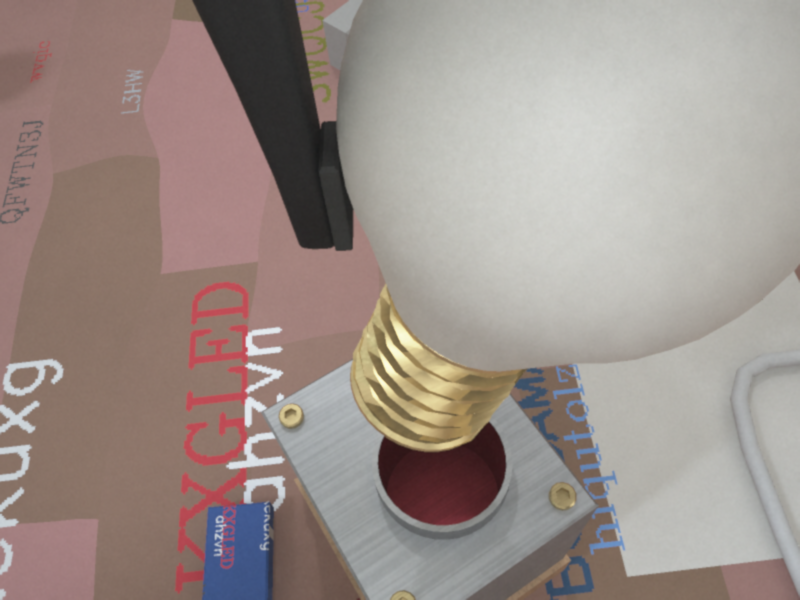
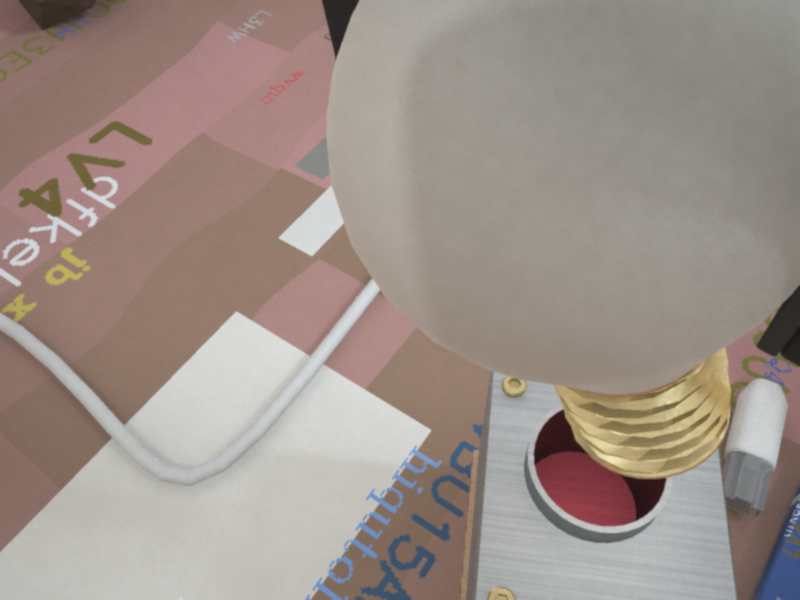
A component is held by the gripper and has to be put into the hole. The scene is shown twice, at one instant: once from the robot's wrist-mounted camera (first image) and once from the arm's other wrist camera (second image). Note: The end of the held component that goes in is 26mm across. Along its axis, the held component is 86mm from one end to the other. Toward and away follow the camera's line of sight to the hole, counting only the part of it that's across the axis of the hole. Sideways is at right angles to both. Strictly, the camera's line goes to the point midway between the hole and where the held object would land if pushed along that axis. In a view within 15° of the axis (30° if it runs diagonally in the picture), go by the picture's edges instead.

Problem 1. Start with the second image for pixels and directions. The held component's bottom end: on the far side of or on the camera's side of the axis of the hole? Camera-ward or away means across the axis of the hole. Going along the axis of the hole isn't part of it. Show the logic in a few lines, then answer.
The second image: leading end at (648, 412), hole at (599, 461)
The first image: leading end at (418, 387), hole at (441, 460)
Let g be the gap along the axis, d the offset away from the second image's camera, and s the offset to the right in the second image
s ≈ 3.5 mm
In the second image it looks 11.1 mm out along the axis: 0.44 g + 0.9 d - 0.02 s = 11.1
In the first image it looks 12.3 mm out along the axis: 0.32 g - 0.94 d - 0.12 s = 12.3
Solving: g = 31.3 mm, d = -2.9 mm
So: Camera's side

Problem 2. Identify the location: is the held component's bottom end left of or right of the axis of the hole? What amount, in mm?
Right, 3.5 mm
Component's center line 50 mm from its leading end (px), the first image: (546, 176)
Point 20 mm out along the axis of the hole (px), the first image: (441, 424)
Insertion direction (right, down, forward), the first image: [0.06, 0.52, 0.85]
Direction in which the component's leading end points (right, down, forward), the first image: [-0.29, 0.61, 0.74]
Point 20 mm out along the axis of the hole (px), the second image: (620, 418)
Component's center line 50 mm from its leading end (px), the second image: (589, 193)
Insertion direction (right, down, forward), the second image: [0.03, 0.58, 0.81]
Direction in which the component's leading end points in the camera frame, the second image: [0.38, 0.63, 0.68]
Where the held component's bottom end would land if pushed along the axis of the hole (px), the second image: (609, 481)
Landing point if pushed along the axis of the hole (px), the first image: (423, 449)
